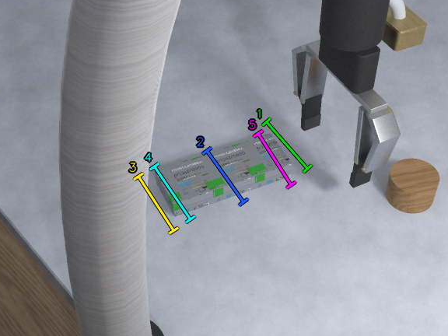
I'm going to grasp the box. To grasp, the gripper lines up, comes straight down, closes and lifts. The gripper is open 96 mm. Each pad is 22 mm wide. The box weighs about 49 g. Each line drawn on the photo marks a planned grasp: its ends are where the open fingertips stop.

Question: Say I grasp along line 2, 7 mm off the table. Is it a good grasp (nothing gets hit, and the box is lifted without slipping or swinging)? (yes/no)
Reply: yes
